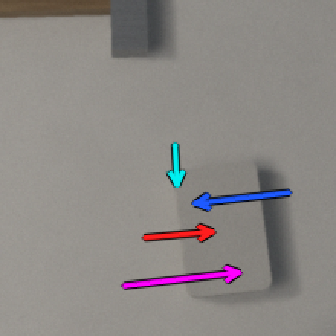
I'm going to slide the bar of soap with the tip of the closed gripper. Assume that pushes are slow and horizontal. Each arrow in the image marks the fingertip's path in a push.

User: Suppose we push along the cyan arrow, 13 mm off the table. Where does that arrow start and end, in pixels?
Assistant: From [175, 144] to [177, 184]

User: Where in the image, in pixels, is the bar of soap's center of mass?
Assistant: [221, 230]

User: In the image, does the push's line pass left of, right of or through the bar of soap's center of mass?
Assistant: Left of it

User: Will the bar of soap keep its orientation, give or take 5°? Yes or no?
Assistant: No
